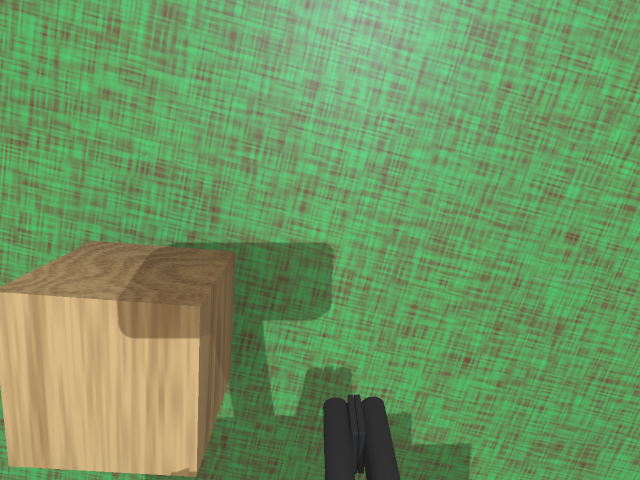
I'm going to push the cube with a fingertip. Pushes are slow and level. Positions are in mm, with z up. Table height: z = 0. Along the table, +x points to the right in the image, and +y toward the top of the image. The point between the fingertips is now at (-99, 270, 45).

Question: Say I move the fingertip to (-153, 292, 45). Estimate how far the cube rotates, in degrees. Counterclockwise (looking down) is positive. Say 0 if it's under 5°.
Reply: 13

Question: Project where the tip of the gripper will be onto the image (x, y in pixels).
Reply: (168, 349)

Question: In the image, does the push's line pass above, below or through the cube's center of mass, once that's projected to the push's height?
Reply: Above it

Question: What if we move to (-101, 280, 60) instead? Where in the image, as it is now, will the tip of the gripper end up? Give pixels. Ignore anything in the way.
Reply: (352, 417)
